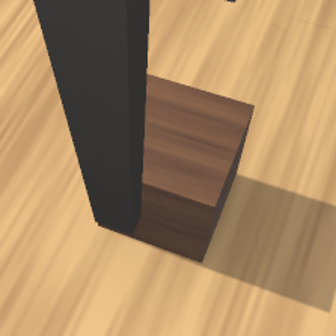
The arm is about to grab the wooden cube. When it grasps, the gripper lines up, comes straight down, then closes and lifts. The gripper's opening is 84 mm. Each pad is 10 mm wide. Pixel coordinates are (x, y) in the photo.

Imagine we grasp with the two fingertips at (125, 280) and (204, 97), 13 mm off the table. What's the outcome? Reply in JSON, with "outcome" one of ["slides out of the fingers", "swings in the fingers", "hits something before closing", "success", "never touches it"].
{"outcome": "success"}
